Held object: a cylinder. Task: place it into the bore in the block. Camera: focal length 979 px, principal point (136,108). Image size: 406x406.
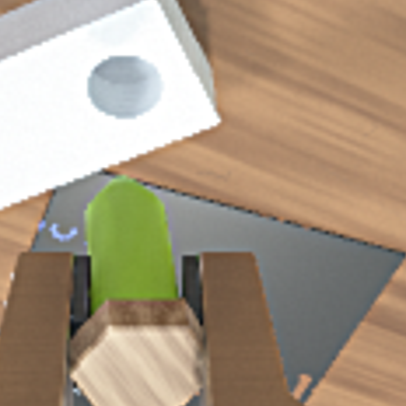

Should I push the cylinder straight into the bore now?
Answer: Not yet. Swing the cylinder's tail end 4° left, pivoting on its tip. Move the cylinder 0.8 mm right and 5.1 mm toward the camera. Then guide it straight in.
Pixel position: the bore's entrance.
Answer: (125,87)
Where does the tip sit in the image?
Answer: (121,186)
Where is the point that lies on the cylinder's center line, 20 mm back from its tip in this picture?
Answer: (130,263)
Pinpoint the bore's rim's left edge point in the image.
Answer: (85,87)
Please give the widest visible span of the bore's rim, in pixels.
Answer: 78 px
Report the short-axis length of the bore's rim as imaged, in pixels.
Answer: 65 px
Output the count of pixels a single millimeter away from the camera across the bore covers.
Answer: 4.3
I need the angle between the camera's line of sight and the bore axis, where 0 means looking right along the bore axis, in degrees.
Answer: 33°
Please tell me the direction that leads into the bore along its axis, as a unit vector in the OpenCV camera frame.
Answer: [-0.02, -0.56, 0.83]
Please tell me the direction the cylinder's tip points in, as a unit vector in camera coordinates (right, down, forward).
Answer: [-0.08, -0.56, 0.82]
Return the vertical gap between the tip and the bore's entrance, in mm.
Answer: 24.6 mm
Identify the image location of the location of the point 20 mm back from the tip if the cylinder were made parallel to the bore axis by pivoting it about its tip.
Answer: (122,263)
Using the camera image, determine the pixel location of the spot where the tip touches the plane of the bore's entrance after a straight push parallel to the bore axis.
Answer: (121,108)
